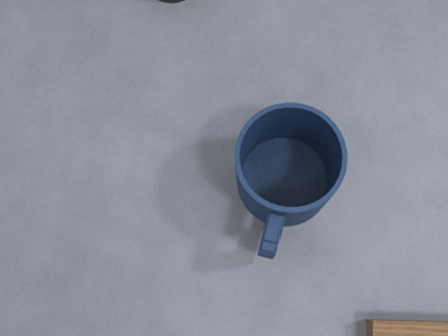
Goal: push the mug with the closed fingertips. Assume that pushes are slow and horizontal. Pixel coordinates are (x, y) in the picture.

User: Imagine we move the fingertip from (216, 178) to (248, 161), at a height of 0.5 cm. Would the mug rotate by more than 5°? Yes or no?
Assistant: Yes
